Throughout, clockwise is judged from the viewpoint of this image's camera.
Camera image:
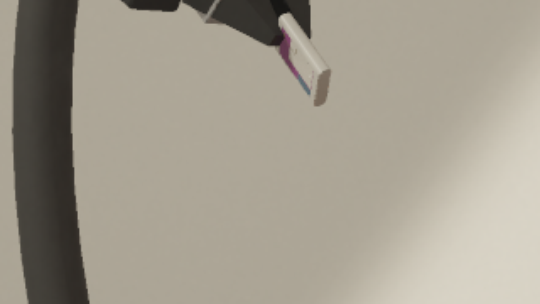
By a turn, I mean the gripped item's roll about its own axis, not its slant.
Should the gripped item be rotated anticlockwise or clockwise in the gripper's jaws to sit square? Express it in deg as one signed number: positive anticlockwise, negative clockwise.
-30
